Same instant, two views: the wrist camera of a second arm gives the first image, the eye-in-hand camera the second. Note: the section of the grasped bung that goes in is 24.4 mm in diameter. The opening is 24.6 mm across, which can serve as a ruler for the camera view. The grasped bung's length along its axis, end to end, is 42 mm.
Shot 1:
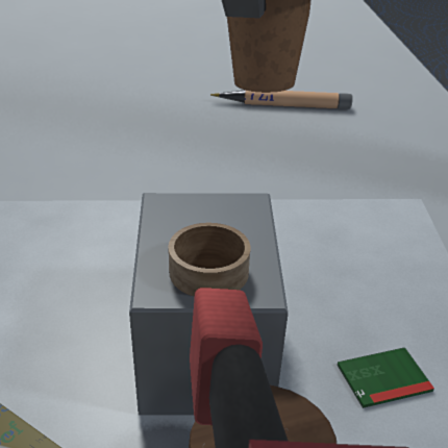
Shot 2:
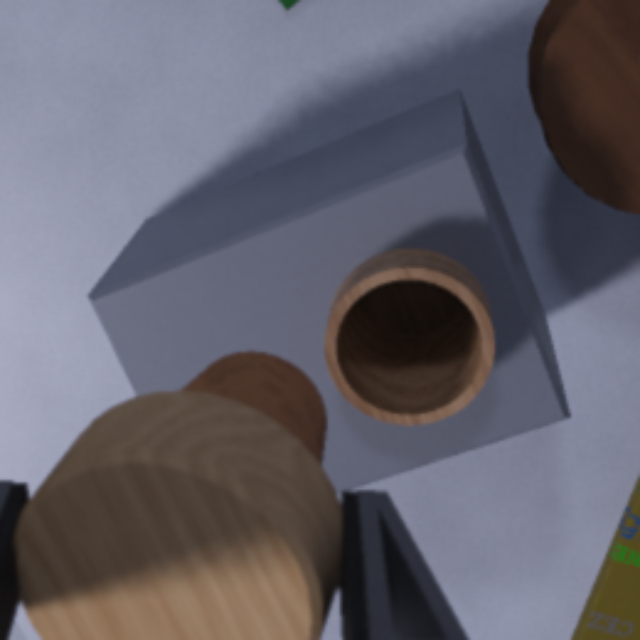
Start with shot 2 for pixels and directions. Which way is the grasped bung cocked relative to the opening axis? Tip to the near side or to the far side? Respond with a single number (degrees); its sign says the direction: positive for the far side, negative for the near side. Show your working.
Tip at (257, 415)
30 mm back along its center line: (193, 535)
If it were straight, that would be at (225, 522)
The difference has a component of 19.5 px to the far side
At about 7.84 px/mm, that's 19.5 / 7.84 = 2.5 mm
Its back end leans asin(2.5 / 30) = 5° that way, so its tip points to the near side
Answer: -5
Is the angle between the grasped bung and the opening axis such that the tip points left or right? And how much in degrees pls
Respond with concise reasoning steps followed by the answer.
Tip at (257, 415)
30 mm back along its center line: (193, 535)
If it were straight, that would be at (225, 522)
The difference has a component of 30.4 px left
At about 8.94 px/mm, that's 30.4 / 8.94 = 3.4 mm
Its back end leans asin(3.4 / 30) = 7° that way, so its tip points right
Answer: 7° right
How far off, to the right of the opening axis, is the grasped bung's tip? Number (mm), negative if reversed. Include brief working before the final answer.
Tip at (257, 415), opening at (408, 348)
Gap along the axis ≈ 52.6 mm
Pushed straight in, it lands at (295, 291)
Its miss has a component of 120.8 px left
Scale that way ≈ 5.95 px/mm
Offset = 120.8 / 5.95 = 20.3 mm
Answer: -20.3
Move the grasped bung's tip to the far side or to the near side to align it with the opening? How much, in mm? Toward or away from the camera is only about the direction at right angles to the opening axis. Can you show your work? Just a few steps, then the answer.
Shot 2: tip at (257, 415), opening at (408, 348)
Shot 1: tip at (264, 83), opening at (209, 246)
Let g be the gap along the axis, d the offset away from shot 2's camera, and s the offset to the right in shot 2
s ≈ -20.3 mm
In shot 2 it looks 9.5 mm out along the axis: 0.35 g + 0.93 d + 0.12 s = 9.5
In shot 1 it looks 50.6 mm out along the axis: 0.8 g + 0.29 d - 0.53 s = 50.6
Solving: g = 52.3 mm, d = -6.8 mm
Answer: 6.8 mm to the far side
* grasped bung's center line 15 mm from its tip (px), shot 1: (266, 32)
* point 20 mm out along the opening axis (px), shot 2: (406, 393)
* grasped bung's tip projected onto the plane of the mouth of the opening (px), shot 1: (253, 223)
